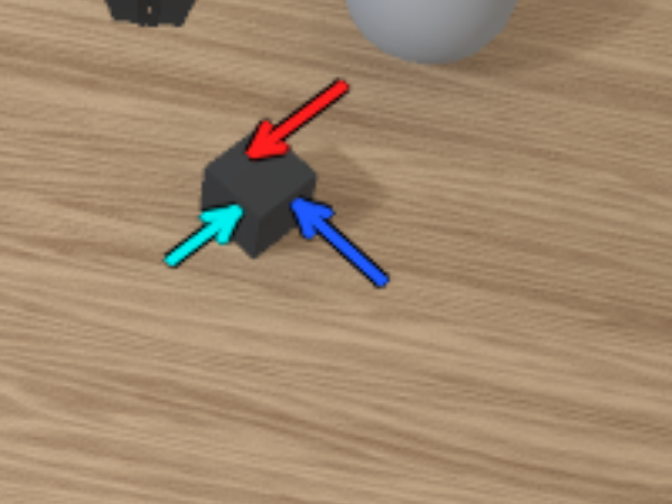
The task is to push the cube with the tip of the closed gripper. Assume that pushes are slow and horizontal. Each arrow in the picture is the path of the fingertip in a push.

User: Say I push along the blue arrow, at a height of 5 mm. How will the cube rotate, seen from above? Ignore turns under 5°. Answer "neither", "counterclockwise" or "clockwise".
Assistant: counterclockwise
